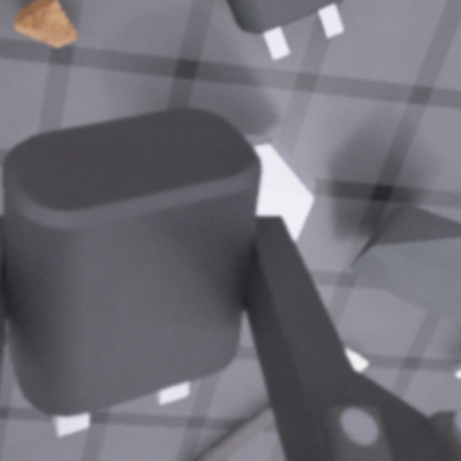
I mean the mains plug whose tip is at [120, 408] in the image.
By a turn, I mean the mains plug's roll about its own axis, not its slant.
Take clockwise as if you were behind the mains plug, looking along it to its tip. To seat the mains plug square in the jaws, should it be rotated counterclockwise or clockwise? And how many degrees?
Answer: Clockwise, 18°
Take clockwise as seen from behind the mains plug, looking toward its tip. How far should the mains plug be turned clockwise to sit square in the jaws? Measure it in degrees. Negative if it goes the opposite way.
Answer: +18
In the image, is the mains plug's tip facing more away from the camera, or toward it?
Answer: Away
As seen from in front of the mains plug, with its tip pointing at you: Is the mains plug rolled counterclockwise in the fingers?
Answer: No
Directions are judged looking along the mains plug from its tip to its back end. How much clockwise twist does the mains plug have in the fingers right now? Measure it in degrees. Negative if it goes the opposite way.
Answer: +18
